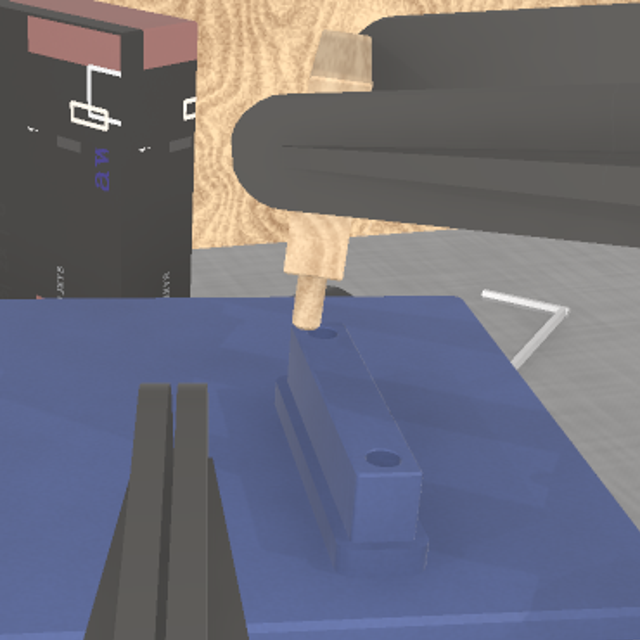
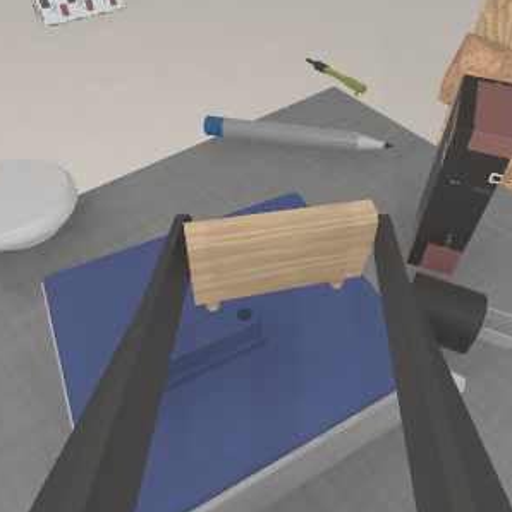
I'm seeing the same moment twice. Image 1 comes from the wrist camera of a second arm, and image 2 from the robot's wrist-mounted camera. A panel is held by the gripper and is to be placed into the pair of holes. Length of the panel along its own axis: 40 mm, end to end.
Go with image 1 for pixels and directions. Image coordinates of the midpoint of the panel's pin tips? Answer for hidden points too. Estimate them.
[311, 285]

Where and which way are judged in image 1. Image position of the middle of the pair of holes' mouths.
[350, 389]

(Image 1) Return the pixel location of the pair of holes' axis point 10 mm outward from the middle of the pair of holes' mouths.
[355, 329]

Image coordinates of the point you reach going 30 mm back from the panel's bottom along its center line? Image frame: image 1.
[336, 113]

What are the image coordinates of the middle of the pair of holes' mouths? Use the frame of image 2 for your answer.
[182, 341]

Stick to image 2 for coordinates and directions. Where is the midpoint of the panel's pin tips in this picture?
[276, 294]

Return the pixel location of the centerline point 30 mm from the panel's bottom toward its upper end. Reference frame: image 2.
[284, 242]

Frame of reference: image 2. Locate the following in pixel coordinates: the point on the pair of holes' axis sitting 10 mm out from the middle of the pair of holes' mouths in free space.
[177, 325]

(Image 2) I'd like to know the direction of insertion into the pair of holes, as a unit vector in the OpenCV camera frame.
[-0.05, 0.66, 0.75]

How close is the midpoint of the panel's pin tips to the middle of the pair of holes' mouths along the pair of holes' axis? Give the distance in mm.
3.7 mm

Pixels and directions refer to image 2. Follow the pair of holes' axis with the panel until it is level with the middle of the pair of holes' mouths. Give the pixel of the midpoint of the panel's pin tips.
[276, 300]

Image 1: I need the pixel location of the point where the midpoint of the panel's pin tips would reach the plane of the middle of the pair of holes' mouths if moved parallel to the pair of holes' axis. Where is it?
[309, 304]

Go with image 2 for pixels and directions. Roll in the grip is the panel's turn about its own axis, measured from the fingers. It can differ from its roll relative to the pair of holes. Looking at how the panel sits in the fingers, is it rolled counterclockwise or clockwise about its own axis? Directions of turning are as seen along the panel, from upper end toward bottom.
counterclockwise

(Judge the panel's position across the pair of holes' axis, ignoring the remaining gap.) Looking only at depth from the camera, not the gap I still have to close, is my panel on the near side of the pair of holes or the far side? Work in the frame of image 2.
It's on the far side.

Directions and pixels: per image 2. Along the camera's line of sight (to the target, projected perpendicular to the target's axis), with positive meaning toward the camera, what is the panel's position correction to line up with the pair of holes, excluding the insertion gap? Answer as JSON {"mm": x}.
{"mm": 9.5}

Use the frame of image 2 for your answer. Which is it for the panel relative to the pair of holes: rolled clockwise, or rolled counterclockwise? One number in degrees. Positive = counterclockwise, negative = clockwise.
-13

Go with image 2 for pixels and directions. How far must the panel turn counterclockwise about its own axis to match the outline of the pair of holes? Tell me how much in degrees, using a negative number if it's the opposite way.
13

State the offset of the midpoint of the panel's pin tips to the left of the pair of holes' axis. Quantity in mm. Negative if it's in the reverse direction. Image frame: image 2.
-33.6

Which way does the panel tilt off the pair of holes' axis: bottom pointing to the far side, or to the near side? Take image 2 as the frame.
far side

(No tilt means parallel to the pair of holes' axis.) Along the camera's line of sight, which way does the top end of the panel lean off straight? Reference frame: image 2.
Toward the camera
